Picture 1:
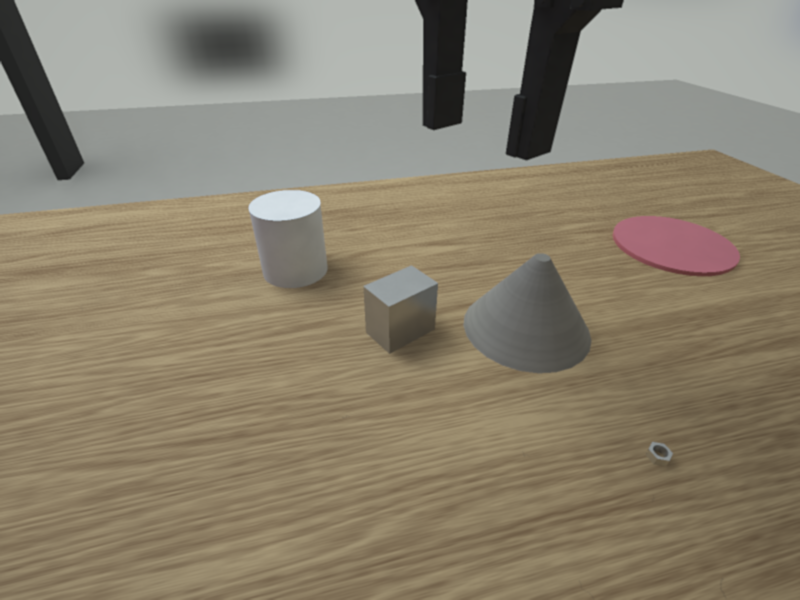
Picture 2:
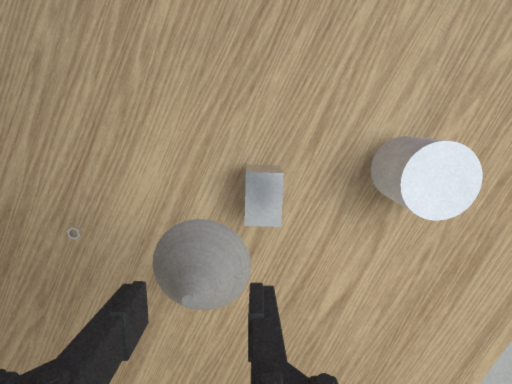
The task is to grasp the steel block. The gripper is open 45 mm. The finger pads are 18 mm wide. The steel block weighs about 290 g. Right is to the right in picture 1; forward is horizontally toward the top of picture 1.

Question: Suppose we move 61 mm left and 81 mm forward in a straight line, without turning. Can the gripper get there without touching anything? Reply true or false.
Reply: true
